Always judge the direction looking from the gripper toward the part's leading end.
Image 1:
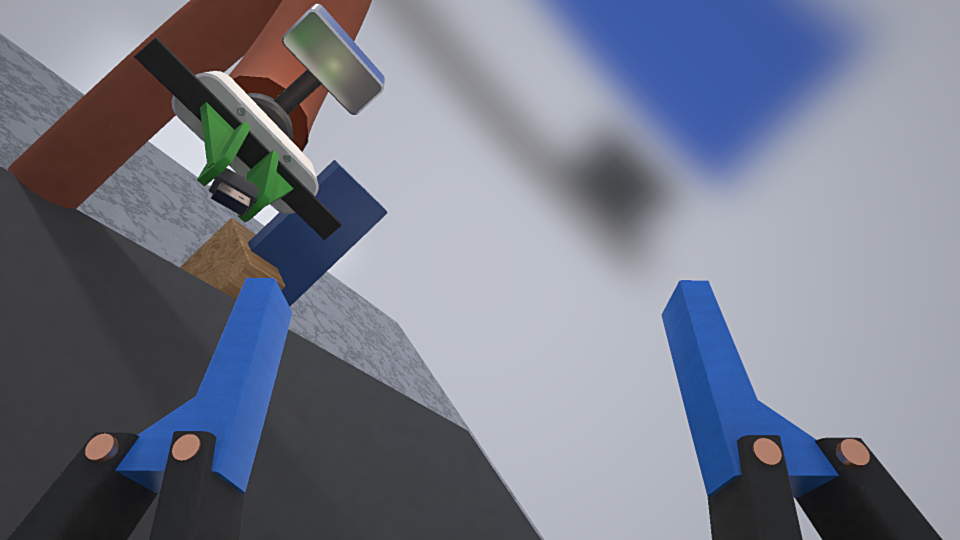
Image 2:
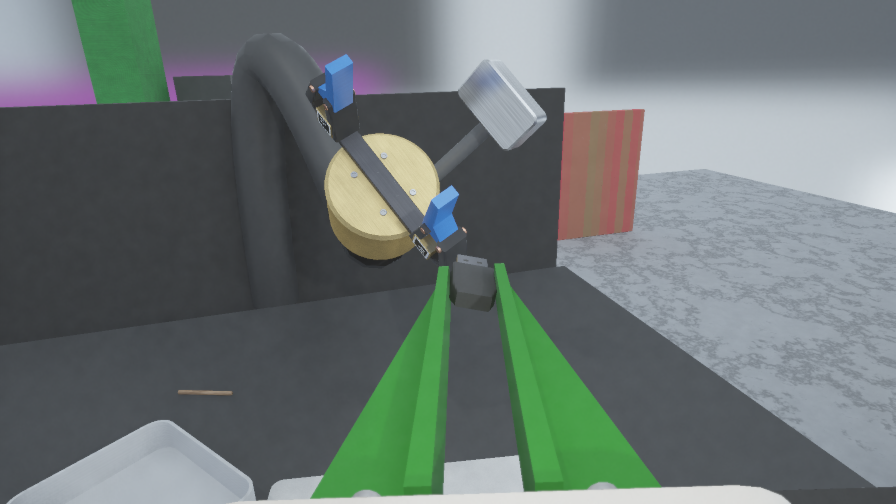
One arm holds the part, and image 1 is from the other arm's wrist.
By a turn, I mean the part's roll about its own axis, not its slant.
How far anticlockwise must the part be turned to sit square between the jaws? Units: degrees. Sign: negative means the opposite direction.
14
